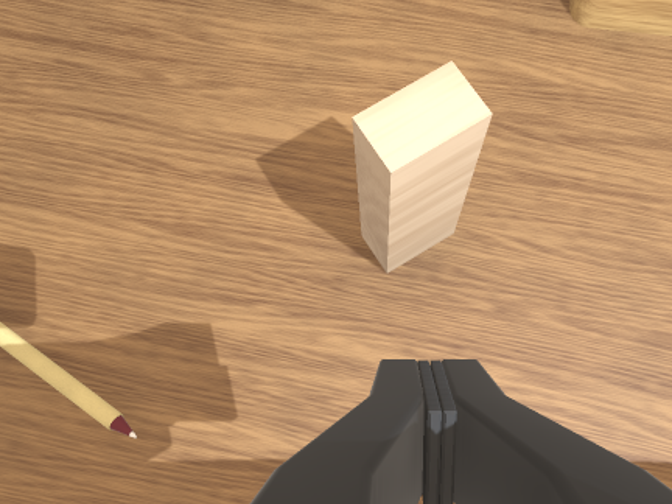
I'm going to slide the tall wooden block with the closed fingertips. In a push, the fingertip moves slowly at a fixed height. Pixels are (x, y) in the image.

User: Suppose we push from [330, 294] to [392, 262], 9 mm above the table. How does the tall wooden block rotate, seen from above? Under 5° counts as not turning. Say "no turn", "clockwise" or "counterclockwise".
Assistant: counterclockwise
